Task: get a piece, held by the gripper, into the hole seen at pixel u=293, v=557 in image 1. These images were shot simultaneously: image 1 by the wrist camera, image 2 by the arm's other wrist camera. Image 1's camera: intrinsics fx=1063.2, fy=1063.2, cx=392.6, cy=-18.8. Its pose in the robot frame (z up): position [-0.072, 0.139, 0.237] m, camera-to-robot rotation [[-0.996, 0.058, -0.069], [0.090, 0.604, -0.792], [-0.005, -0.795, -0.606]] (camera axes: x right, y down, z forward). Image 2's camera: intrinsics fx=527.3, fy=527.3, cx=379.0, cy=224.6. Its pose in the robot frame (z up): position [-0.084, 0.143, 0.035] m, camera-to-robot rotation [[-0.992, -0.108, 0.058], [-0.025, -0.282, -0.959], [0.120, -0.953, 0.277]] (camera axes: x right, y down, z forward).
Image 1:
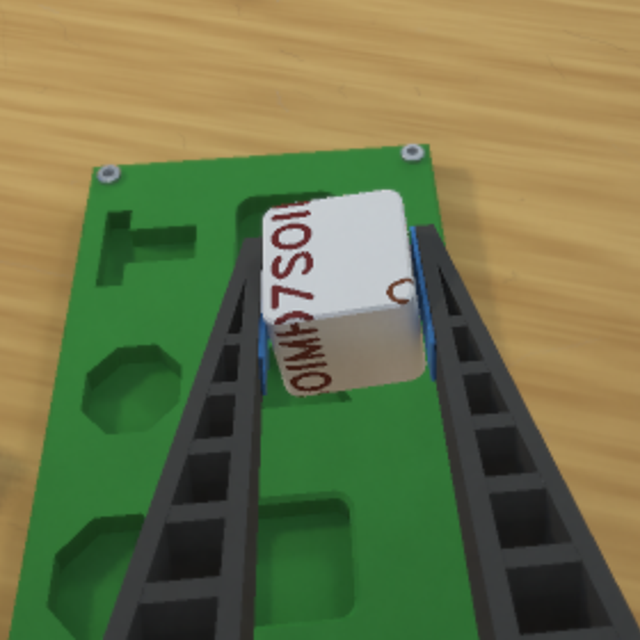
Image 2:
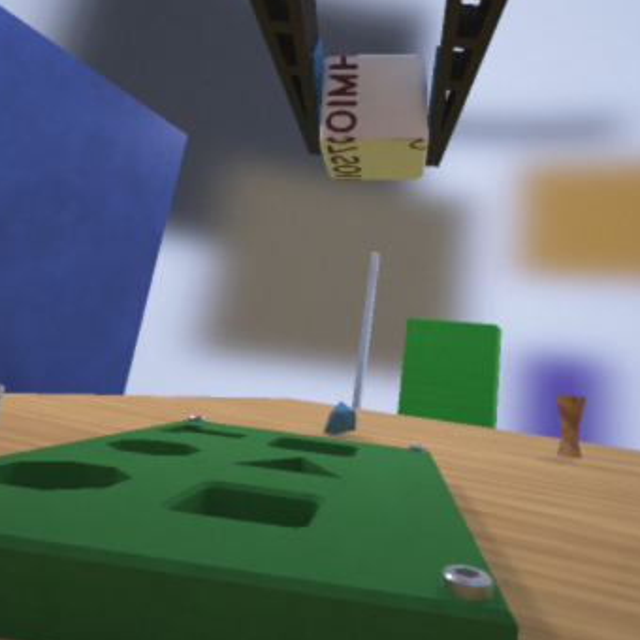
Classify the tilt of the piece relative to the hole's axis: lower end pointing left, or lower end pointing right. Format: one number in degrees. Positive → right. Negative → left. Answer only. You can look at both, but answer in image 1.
6

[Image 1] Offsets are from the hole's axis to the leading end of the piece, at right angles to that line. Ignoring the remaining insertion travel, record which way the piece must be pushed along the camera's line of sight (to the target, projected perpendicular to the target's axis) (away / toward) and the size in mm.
Toward, 3 mm

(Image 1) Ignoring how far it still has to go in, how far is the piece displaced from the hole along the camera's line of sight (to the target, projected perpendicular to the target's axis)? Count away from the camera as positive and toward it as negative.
+3 mm

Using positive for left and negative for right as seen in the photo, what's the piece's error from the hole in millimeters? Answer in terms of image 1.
-14 mm

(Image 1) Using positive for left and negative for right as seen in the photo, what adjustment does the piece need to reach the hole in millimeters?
+14 mm
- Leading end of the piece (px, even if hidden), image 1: (352, 328)
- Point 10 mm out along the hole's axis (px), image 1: (290, 533)
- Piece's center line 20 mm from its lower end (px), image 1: (335, 253)
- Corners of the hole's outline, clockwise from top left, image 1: (236, 504), (348, 494), (355, 614), (233, 626)
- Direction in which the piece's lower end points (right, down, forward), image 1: [0.11, 0.78, 0.61]
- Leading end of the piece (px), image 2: (374, 162)
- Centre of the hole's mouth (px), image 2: (250, 501)
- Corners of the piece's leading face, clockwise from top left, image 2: (320, 141), (426, 141), (420, 179), (332, 179)
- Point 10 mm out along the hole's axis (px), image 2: (260, 443)
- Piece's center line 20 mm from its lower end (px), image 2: (376, 84)
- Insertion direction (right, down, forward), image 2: [-0.12, 0.95, -0.28]
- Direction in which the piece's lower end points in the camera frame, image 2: [-0.01, 0.96, -0.28]
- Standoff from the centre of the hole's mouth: 72 mm
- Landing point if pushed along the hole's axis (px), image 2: (329, 507)
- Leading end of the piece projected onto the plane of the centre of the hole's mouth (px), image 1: (362, 532)

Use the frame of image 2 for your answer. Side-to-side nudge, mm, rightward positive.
-15 mm

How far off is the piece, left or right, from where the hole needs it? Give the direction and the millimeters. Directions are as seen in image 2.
15 mm right
